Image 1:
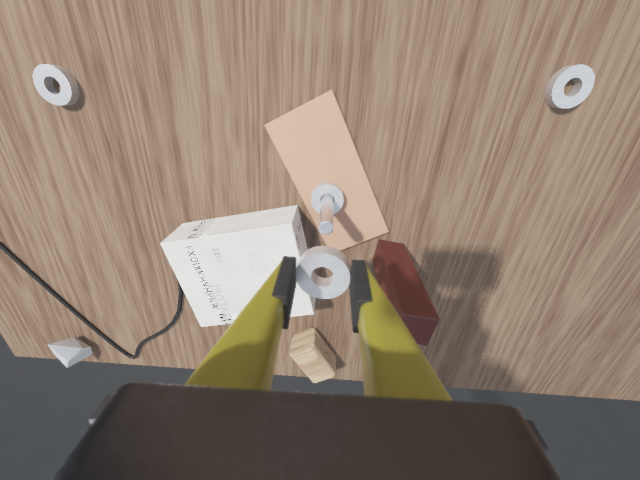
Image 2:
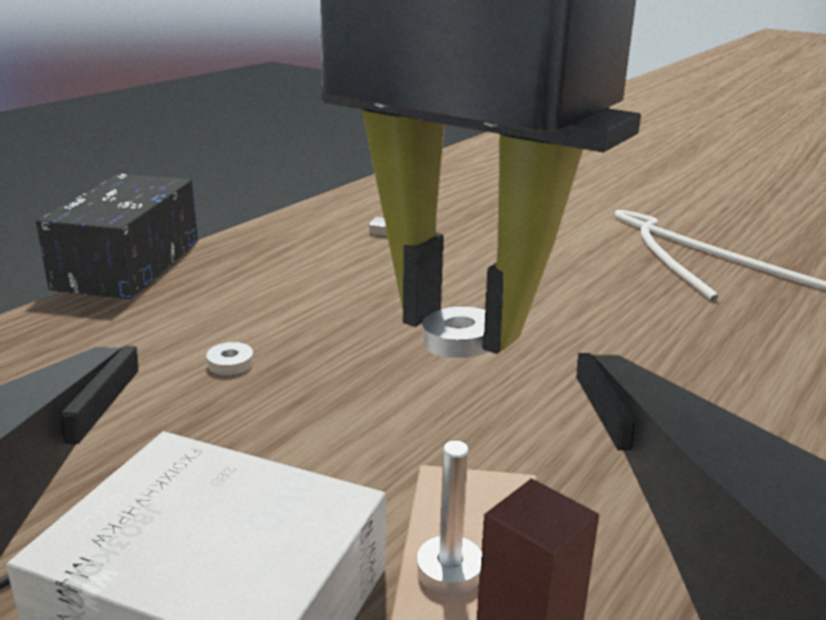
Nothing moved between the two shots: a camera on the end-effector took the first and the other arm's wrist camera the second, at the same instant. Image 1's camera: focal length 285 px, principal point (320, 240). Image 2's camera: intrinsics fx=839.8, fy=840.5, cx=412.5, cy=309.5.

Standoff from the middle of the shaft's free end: 40.9 mm
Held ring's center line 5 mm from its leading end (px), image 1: (323, 274)
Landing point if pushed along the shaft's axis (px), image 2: (454, 448)
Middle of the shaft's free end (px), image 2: (455, 447)
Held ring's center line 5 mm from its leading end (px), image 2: (459, 327)
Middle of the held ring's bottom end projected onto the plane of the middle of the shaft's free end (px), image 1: (326, 229)
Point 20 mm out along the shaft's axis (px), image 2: (458, 397)
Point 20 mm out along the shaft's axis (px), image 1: (325, 245)
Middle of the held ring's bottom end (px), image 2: (460, 341)
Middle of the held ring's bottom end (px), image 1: (324, 268)

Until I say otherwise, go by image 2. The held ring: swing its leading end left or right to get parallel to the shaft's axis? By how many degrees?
4° left

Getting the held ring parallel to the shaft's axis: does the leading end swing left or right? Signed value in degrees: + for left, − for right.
4
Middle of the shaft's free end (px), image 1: (326, 228)

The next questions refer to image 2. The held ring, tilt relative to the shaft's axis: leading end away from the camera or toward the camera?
Toward
